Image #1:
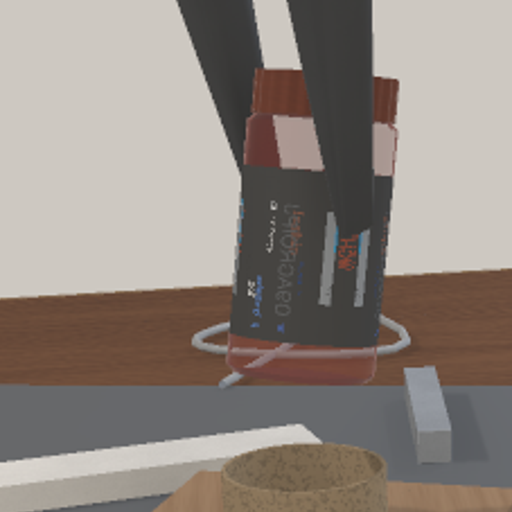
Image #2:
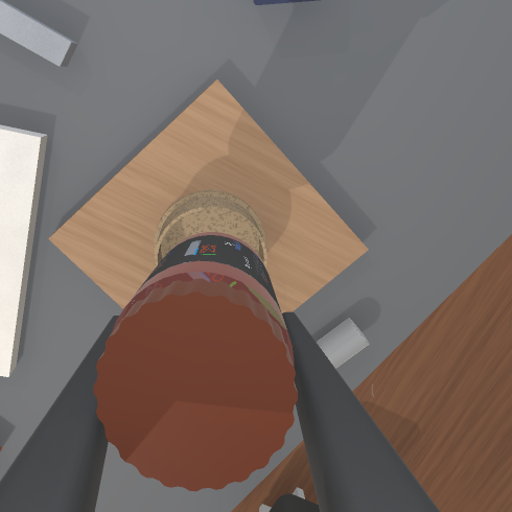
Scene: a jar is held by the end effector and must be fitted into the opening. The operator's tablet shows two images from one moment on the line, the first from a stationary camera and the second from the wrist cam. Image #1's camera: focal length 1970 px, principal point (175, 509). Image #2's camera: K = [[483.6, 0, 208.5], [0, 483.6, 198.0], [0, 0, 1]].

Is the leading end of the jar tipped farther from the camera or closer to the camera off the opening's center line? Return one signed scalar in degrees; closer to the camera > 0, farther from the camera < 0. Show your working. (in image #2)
If it were straight, the jar would be seen about 25° from end-on
It's seen about 14° from end-on
Its back end leans 25 - 14 = 11° closer to the camera, so its leading end points farther from the camera
Answer: -11
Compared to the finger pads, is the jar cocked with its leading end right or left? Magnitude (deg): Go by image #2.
right, 4°
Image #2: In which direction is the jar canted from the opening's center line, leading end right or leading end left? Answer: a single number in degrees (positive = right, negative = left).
3
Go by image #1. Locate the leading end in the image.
(299, 375)
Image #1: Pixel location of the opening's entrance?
(303, 466)
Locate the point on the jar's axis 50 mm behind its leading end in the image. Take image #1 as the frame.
(315, 202)
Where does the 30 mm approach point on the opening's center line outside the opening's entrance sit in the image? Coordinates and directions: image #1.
(299, 368)
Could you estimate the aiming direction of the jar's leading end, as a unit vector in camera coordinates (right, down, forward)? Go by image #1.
[-0.08, 0.98, 0.18]
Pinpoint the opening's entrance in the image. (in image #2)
(210, 260)
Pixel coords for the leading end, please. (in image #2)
(212, 288)
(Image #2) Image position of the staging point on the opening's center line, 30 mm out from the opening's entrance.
(212, 290)
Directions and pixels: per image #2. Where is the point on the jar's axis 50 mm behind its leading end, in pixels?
(204, 332)
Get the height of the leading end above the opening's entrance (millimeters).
27.8 mm
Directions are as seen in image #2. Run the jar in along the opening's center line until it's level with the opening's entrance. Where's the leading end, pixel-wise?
(210, 260)
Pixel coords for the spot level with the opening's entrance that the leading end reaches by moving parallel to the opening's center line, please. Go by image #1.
(303, 466)
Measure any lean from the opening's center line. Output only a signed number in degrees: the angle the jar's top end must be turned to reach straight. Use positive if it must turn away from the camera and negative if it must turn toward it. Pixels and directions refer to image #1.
-9
